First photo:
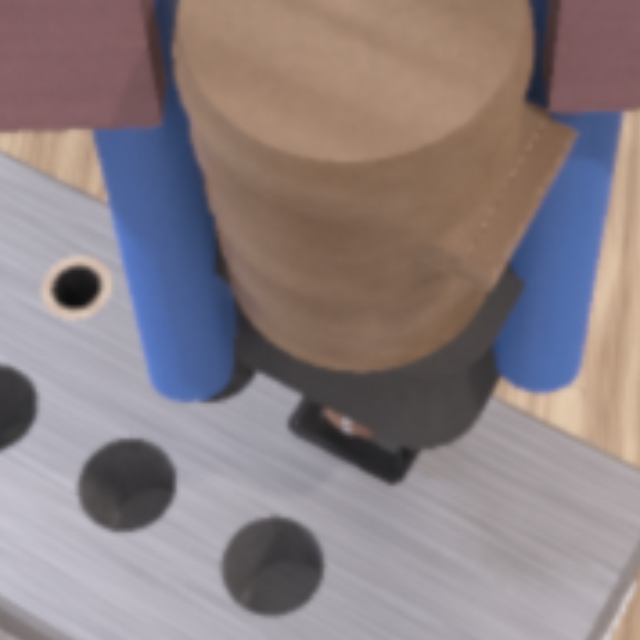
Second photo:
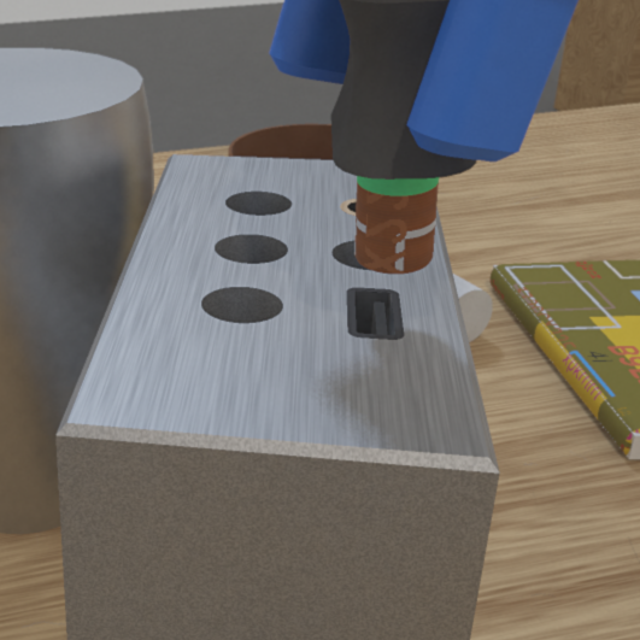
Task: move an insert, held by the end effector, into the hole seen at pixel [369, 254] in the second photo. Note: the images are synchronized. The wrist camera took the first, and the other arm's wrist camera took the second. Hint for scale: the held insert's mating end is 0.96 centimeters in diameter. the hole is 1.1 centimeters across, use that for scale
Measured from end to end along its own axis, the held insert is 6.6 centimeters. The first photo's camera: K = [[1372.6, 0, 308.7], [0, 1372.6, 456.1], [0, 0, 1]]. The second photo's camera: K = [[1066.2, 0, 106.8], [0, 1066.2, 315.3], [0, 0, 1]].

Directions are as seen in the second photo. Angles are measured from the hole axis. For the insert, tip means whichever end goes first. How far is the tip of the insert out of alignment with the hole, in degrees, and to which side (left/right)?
3 degrees, right
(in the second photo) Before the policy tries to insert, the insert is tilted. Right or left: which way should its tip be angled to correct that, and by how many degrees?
Left, 3 degrees
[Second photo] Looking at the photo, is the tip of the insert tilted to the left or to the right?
To the right.
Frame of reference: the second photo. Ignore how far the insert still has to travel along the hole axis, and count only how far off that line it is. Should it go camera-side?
No.
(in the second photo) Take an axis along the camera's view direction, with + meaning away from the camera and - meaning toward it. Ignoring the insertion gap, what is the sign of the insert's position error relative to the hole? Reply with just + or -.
-
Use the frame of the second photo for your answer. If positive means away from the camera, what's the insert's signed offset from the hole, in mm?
-19.4 mm
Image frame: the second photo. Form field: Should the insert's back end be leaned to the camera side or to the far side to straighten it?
The back end should be leaned 4° to the far side.
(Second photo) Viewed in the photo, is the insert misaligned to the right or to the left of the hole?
Right
